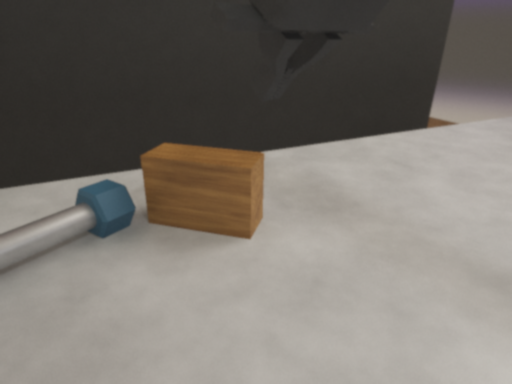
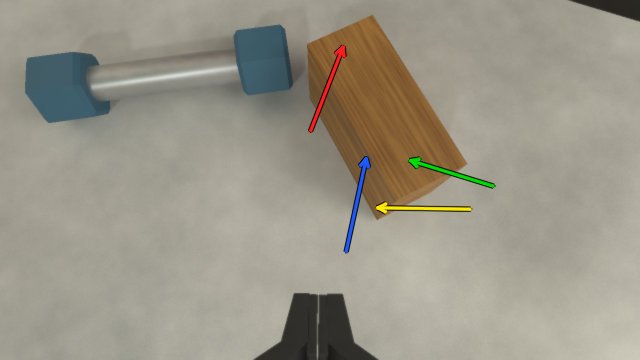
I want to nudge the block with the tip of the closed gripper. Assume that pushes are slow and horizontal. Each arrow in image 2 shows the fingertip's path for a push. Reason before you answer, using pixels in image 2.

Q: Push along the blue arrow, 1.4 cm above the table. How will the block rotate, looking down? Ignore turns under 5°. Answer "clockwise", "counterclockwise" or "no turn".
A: Center of mass: (375, 125)
Path: (346, 251) to (366, 158)
The line of the push goes through the center of mass.
The fingertip meets that side 50° from head-on, so it slides along it, and the force ends up right of the center of mass.
That turns it counterclockwise.
Answer: counterclockwise
